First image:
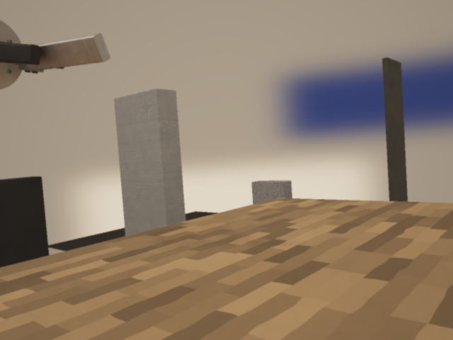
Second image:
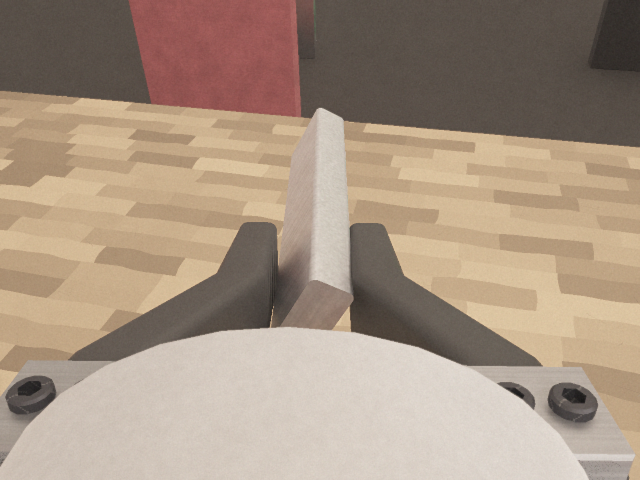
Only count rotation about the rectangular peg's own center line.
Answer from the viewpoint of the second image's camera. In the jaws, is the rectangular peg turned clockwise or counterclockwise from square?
Clockwise
